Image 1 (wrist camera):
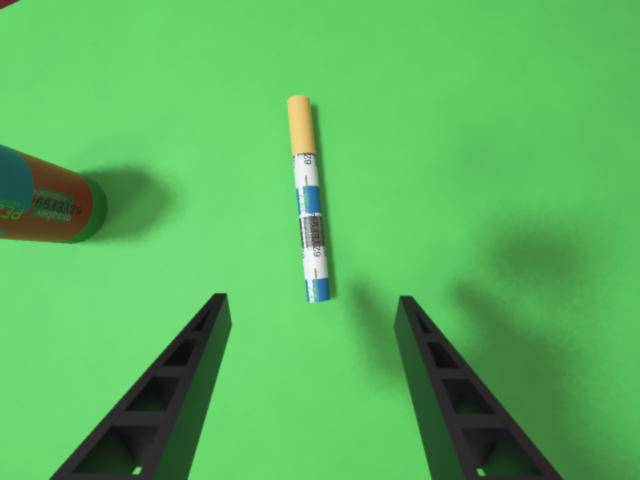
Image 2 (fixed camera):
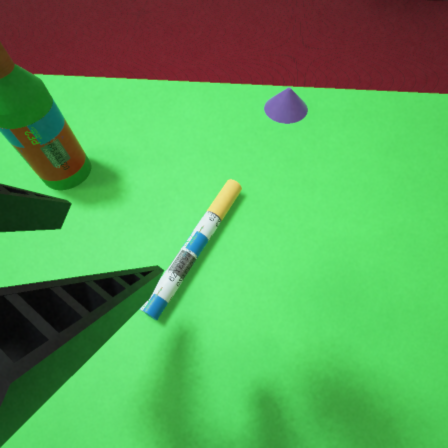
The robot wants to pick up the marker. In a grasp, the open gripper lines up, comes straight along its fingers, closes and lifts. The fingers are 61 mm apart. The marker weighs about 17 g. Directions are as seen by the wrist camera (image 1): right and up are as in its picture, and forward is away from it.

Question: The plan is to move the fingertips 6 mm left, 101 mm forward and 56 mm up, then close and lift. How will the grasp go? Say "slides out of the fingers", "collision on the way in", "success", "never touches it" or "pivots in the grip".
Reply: success

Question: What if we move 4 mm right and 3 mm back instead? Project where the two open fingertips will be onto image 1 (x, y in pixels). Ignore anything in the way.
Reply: (238, 311) and (409, 313)

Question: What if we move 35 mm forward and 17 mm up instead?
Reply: (250, 258) and (378, 260)

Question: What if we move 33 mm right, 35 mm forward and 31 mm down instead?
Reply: (319, 359) and (446, 360)

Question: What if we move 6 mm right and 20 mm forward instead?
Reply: (257, 299) and (400, 301)

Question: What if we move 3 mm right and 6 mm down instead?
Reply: (238, 325) and (405, 327)

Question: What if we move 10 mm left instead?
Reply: (202, 309) and (369, 311)

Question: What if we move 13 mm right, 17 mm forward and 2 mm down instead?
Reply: (273, 305) and (419, 307)

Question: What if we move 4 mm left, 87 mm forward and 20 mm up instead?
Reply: (262, 249) and (357, 250)
